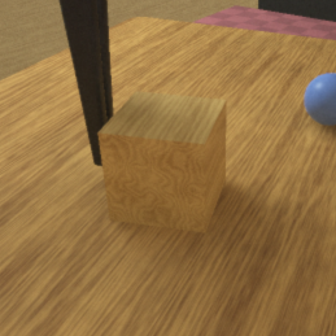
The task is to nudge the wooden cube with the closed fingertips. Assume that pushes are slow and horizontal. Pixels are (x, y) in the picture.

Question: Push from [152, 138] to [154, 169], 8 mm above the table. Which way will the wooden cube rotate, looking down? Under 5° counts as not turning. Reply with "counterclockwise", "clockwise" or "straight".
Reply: counterclockwise
